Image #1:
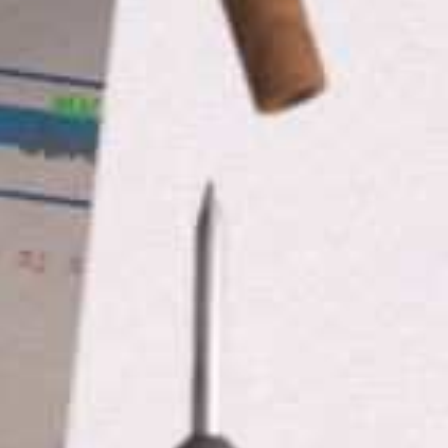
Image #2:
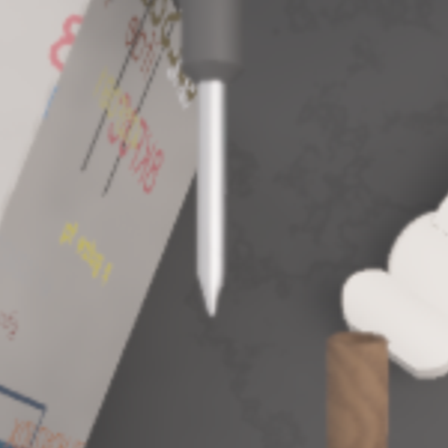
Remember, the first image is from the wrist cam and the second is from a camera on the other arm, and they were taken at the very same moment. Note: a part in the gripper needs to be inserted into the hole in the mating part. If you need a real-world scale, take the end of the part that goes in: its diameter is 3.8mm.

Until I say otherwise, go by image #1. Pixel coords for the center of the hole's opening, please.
(292, 100)
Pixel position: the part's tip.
(210, 179)
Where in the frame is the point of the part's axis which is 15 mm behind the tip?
(208, 309)
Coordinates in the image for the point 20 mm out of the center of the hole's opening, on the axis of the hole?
(352, 290)
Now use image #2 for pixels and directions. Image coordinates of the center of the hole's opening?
(357, 337)
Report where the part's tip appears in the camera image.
(211, 315)
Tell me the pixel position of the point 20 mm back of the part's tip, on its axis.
(211, 160)
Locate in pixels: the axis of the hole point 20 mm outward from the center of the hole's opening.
(358, 173)
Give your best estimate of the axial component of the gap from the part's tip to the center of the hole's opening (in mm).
1.1
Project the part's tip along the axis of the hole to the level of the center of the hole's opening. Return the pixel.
(211, 323)
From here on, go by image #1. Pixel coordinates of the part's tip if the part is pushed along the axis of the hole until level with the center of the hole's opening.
(207, 170)
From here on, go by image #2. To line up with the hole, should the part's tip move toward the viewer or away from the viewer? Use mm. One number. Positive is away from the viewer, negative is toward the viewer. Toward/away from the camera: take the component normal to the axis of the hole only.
-8.8
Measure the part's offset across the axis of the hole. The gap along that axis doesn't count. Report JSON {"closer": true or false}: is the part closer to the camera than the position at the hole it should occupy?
{"closer": false}
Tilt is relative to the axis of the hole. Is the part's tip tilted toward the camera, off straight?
Yes.
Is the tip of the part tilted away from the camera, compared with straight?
No
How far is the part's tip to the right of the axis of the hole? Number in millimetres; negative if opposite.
-18.7
